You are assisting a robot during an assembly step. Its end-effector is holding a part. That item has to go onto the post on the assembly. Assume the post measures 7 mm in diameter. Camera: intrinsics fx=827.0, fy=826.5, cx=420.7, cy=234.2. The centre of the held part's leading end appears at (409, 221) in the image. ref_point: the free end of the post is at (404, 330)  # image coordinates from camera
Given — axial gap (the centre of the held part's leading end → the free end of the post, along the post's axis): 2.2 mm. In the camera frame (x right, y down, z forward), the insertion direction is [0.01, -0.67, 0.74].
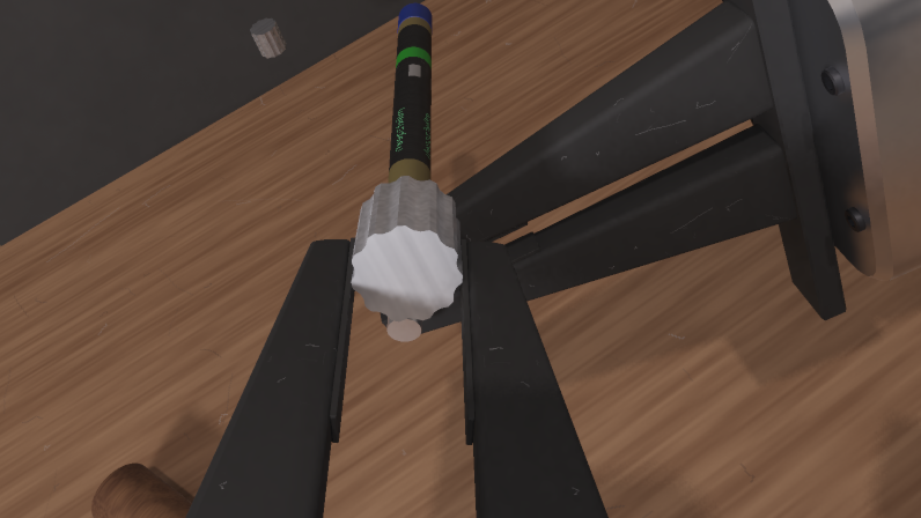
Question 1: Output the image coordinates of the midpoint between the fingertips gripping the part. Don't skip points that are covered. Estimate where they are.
(408, 251)
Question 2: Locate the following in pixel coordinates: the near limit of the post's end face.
(404, 318)
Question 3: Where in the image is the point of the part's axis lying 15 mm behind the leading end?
(406, 264)
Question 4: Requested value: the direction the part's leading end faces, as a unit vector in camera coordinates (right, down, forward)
[0.01, -0.47, 0.88]
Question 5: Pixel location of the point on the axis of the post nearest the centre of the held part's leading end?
(403, 338)
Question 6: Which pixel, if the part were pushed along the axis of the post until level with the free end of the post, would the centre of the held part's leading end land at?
(409, 213)
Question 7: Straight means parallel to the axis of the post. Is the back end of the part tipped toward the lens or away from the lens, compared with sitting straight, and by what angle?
Toward the lens, 14°
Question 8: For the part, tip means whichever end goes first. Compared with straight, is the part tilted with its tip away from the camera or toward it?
It's tilted with its tip away from the camera.
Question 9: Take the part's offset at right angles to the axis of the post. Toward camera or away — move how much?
31 mm away from the camera.
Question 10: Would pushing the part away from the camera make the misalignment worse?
No
